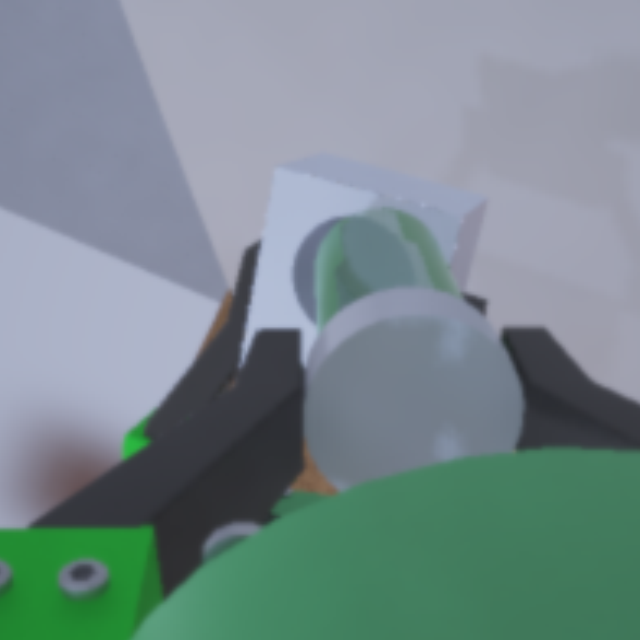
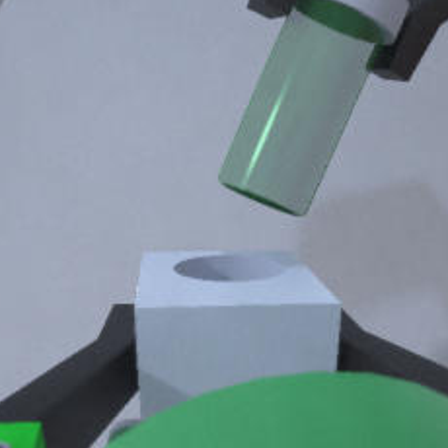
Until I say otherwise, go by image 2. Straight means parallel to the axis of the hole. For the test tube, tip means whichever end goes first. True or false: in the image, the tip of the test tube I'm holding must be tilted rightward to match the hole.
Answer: True

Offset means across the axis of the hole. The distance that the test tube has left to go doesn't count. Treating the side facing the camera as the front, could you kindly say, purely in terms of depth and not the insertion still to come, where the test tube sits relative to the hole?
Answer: Behind it

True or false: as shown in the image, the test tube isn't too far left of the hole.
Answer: True

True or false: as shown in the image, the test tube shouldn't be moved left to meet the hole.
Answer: False

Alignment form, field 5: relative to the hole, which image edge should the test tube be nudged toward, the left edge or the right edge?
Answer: Left edge
